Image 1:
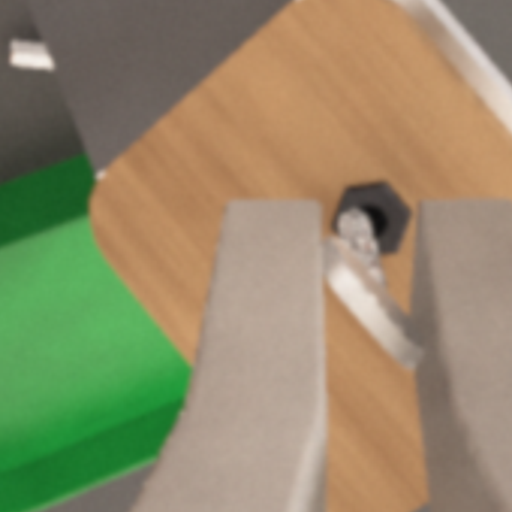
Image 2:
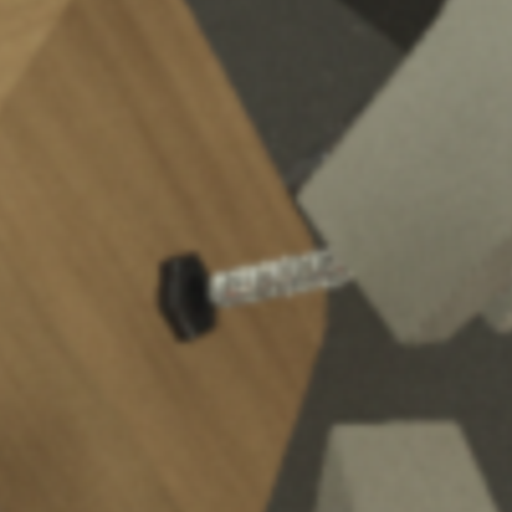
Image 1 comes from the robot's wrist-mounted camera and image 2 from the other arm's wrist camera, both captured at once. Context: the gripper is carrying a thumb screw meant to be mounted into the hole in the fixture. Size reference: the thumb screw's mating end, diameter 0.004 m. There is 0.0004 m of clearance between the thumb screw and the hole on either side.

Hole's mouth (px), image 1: (370, 221)
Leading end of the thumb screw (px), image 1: (353, 225)
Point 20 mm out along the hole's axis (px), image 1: (352, 258)
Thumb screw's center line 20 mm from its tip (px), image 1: (362, 265)
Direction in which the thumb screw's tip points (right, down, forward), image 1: [0.08, -0.11, 0.99]
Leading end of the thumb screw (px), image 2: (219, 290)
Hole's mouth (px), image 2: (197, 294)
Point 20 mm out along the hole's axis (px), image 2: (354, 266)
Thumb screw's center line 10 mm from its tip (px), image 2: (288, 276)
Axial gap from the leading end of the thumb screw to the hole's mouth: 1.9 mm
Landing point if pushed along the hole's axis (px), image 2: (205, 293)
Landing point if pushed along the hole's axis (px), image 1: (355, 222)
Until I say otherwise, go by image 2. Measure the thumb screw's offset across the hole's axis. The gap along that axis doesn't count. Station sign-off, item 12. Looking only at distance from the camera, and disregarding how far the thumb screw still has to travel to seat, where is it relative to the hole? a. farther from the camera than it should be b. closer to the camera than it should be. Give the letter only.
a
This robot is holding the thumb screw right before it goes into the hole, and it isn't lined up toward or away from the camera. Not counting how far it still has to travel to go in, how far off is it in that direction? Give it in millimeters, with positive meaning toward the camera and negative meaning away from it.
-2.0 mm
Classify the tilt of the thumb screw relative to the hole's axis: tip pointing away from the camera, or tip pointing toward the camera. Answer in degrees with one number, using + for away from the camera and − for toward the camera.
10
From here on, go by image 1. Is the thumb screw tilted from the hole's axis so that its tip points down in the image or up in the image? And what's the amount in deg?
Up, 1 degree
